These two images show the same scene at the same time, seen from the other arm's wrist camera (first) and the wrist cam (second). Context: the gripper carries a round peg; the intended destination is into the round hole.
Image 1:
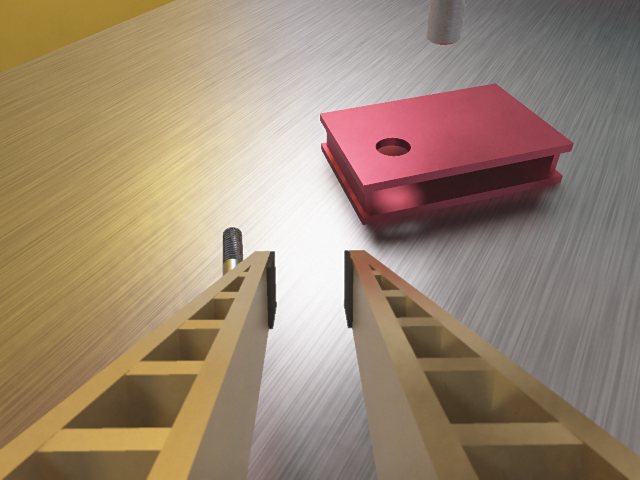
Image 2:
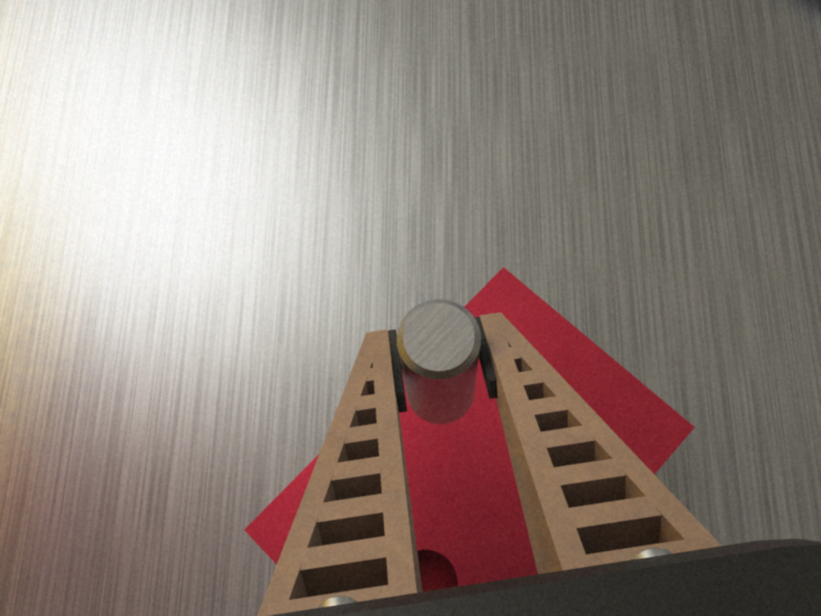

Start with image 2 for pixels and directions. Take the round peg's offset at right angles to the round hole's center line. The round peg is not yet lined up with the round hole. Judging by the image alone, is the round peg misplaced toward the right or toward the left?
Toward the right
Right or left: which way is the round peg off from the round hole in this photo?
It's off to the right.
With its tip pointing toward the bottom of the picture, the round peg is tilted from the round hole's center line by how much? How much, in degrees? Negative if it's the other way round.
0
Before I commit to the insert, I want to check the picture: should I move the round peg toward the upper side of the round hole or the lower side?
Move it toward the lower side in the picture.
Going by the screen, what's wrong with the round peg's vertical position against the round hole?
It's high
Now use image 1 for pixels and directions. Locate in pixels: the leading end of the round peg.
(442, 39)
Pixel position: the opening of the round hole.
(393, 146)
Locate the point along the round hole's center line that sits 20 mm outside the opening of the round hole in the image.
(396, 104)
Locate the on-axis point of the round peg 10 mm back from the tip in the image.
(445, 15)
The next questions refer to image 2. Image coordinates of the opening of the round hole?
(425, 583)
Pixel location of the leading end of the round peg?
(440, 391)
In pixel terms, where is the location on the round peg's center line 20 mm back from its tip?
(439, 366)
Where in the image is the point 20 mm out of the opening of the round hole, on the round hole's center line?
(423, 580)
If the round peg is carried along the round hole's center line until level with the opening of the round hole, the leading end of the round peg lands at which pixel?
(441, 425)
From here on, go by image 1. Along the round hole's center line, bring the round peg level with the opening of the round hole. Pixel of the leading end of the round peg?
(433, 111)
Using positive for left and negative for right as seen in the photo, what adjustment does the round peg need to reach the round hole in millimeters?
+17 mm
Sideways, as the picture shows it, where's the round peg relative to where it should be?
Too far right
